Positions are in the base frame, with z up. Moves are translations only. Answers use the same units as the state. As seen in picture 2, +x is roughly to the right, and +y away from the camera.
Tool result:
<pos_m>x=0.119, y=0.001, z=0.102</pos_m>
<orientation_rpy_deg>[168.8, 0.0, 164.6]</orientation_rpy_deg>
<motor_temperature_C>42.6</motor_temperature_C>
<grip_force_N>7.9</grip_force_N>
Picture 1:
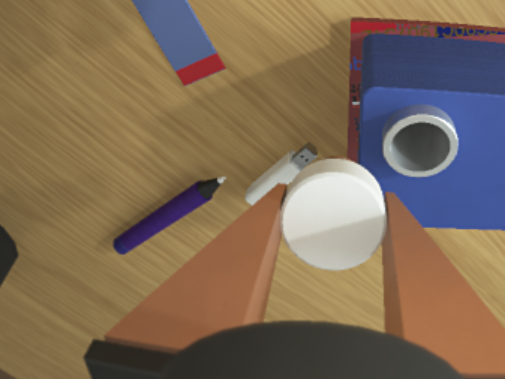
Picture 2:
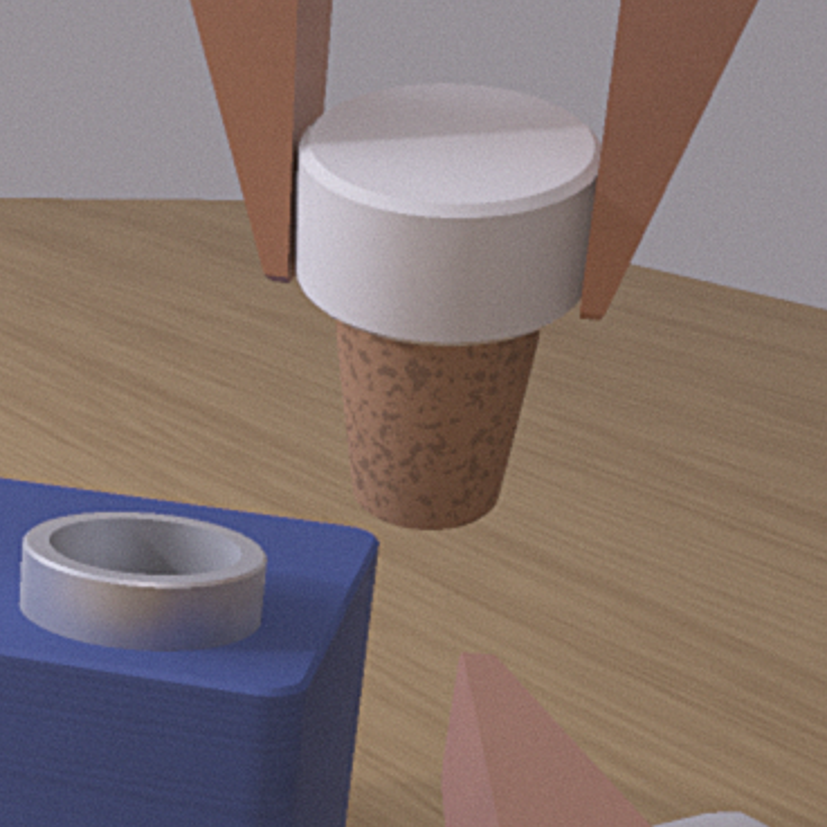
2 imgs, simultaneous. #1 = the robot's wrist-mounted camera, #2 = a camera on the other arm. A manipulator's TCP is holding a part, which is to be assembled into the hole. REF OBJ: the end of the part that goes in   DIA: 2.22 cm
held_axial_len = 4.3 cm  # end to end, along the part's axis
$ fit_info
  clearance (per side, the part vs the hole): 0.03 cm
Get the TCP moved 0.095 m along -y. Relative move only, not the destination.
x=0.000, y=-0.095, z=0.000
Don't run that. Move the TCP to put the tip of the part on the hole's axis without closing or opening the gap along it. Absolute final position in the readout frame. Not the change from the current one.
x=0.087, y=-0.001, z=0.102
